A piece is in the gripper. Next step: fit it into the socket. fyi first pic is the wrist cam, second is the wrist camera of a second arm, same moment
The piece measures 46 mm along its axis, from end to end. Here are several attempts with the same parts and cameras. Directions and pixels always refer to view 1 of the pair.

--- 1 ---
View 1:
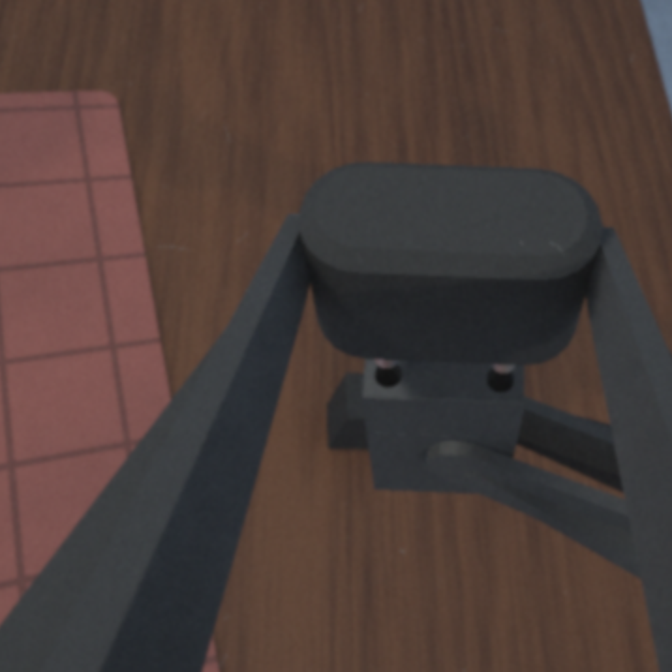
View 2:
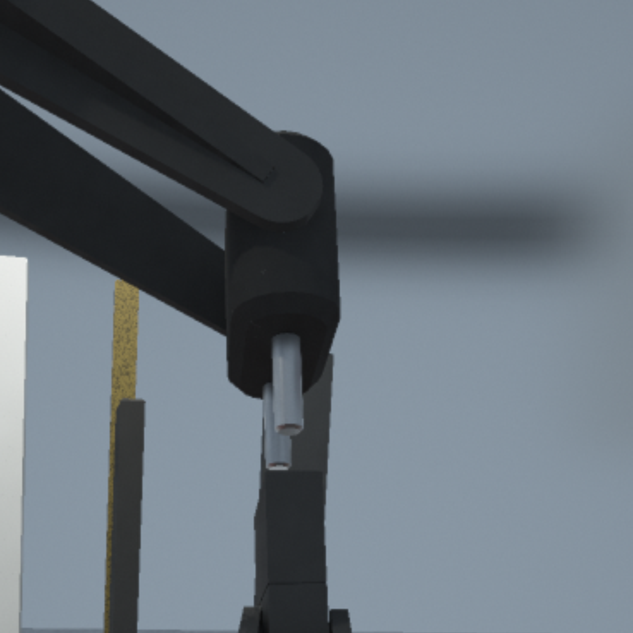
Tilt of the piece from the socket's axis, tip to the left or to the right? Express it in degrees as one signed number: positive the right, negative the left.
0
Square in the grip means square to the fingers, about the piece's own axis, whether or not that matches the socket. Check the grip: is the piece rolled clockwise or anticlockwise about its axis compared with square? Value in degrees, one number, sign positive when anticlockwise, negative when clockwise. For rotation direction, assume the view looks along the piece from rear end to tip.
0
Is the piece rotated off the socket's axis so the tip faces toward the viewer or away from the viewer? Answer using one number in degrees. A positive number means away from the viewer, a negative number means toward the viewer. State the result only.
0

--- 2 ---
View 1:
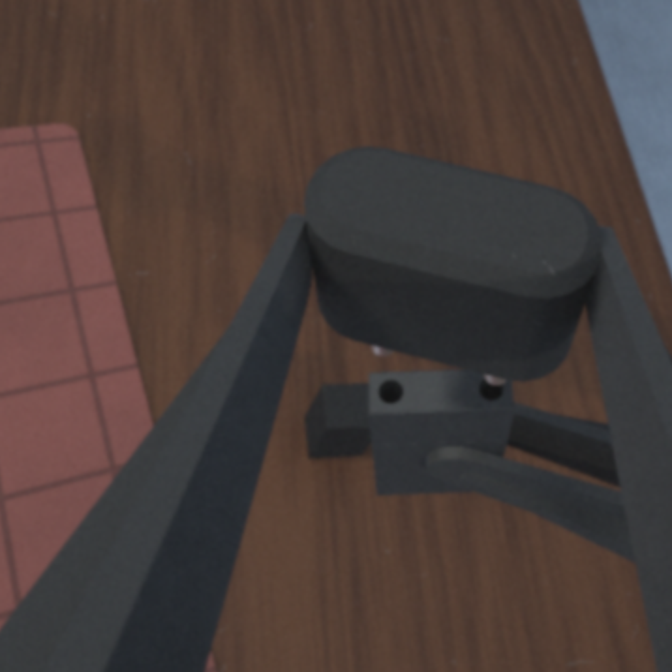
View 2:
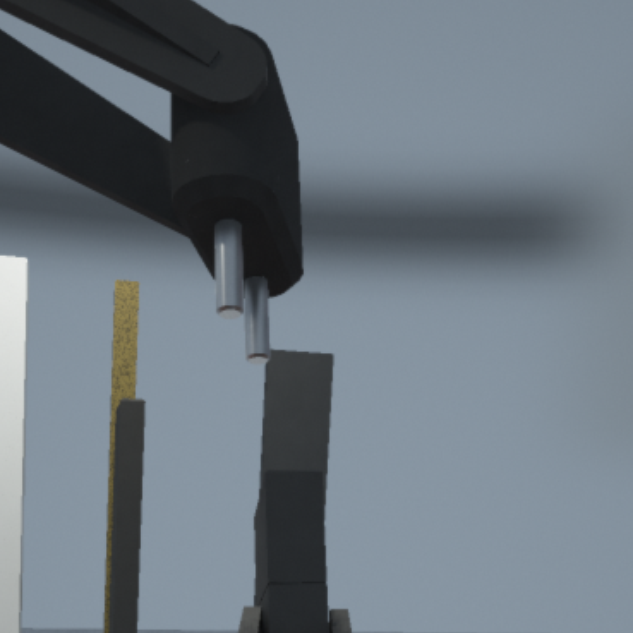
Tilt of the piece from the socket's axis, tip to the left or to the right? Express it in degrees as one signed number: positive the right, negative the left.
-1
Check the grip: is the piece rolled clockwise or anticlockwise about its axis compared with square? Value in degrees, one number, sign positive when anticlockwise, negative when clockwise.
-12
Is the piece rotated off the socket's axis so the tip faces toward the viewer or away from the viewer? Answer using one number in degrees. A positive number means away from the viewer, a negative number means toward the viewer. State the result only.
0

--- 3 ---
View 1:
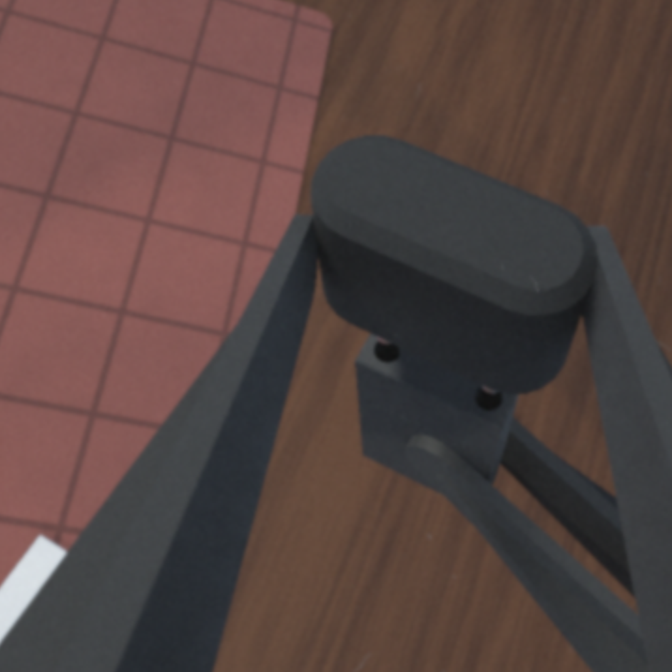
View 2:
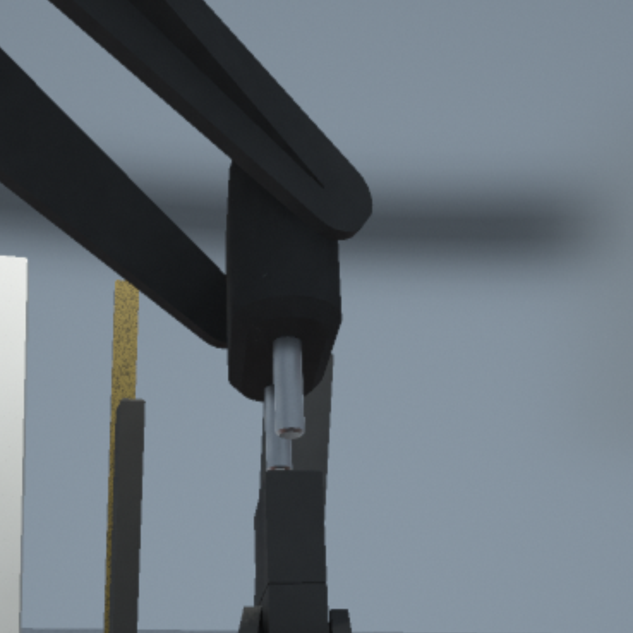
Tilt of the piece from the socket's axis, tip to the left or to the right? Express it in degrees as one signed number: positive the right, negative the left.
0
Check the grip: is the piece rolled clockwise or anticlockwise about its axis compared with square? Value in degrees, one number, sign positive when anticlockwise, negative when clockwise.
-23
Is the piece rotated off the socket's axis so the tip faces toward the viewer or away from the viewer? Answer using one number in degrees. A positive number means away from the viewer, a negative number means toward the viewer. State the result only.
0
